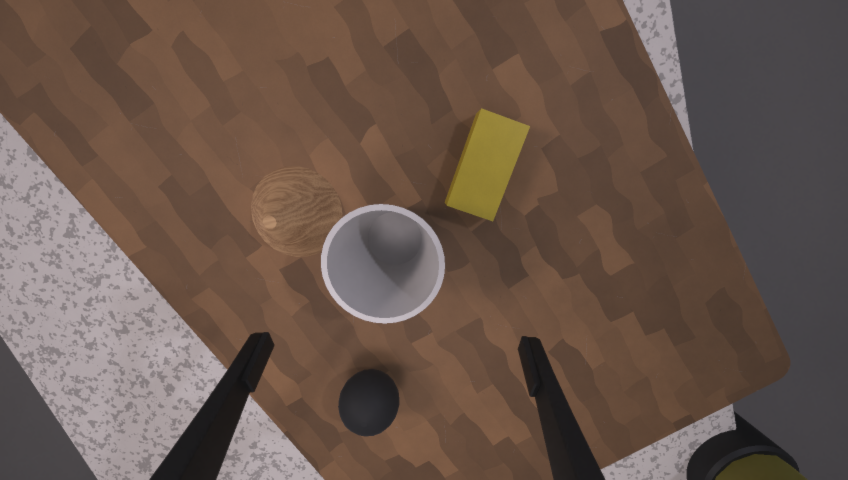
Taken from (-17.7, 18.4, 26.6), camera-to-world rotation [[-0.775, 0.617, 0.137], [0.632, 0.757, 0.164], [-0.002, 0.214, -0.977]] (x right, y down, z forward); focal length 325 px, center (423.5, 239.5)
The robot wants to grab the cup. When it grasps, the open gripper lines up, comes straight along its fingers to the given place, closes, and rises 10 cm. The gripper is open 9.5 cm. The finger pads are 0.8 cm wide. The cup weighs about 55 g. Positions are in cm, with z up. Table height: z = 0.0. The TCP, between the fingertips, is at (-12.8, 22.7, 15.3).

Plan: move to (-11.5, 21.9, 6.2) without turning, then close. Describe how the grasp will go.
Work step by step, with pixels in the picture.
Open fingertips: (312, 271) and (456, 273)
Their height above the table: 6.2 cm
Way in: clear.
The fingers overlap it by 2.3 cm from their tips.
Width at the pads: 6.6 cm
Once gripped, the pads press on it about 20° from head-on.
Weight: about 55 g
Center of mass: (390, 248)
The pads can hold that.
Answer: It's held firmly, and lifts cleanly.
